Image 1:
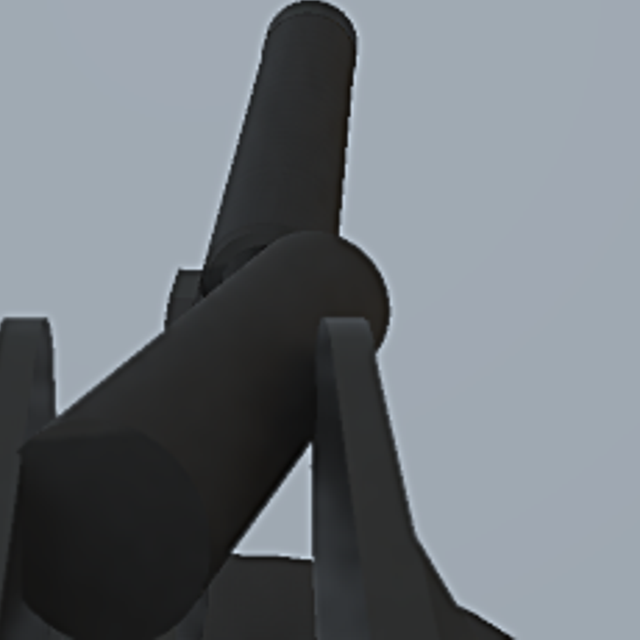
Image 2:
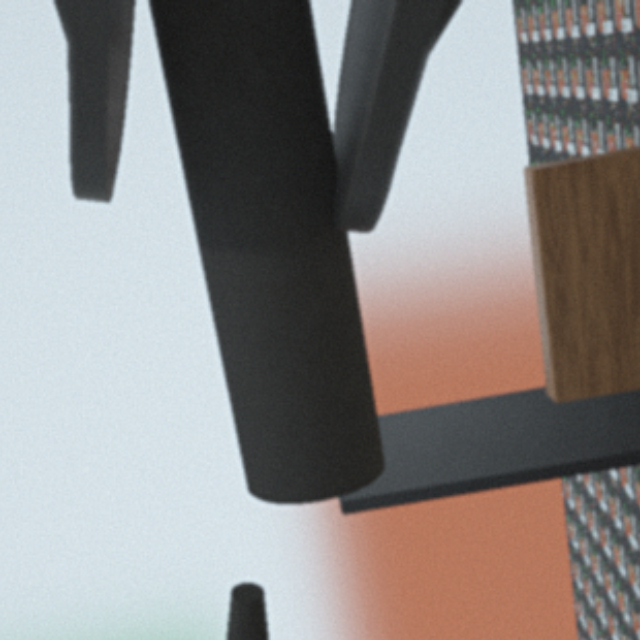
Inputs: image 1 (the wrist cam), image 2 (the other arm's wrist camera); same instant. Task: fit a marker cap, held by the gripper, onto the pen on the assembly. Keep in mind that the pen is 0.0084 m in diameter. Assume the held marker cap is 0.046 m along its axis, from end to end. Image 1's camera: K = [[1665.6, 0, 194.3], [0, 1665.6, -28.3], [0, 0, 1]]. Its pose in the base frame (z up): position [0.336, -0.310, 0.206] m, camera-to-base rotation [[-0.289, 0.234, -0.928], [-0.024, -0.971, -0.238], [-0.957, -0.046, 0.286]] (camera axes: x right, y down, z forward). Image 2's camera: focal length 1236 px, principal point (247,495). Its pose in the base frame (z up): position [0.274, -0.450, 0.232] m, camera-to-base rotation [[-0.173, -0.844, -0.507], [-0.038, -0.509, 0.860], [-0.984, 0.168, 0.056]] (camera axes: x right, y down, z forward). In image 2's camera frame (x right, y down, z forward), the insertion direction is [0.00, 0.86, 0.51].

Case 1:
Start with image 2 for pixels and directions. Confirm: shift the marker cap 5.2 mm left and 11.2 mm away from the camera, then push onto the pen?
No. That move goes the wrong way. Swing the marker cap's back end 11° right and 10° toward the camera, pivoting on its leading end. Shift the marker cap 5.2 mm left and 11.2 mm toward the camera. Then slide it straight on.
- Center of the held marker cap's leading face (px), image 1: (316,304)
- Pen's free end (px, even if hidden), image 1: (244,410)
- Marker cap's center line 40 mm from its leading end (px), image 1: (141,489)
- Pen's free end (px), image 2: (247,591)
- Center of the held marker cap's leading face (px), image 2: (316,478)
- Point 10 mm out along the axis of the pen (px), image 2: (247,474)
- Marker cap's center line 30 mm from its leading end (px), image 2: (246,94)
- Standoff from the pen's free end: 3.3 mm
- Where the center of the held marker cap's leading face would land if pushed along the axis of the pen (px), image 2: (315,514)
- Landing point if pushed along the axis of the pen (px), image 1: (318,285)
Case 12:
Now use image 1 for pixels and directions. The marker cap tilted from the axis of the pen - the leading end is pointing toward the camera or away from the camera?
Away
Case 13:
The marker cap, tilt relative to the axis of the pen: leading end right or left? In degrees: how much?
Right, 12°
